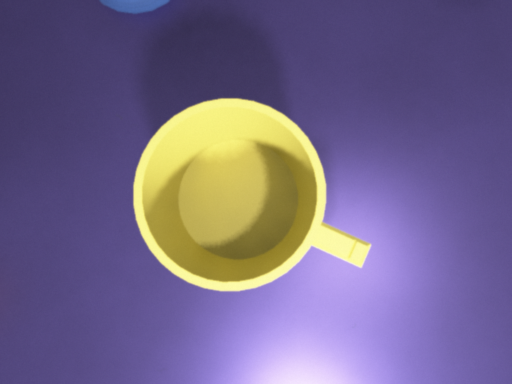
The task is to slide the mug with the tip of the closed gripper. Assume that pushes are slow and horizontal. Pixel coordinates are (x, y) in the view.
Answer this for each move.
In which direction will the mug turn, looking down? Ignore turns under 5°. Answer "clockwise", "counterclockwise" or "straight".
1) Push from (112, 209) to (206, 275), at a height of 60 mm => counterclockwise
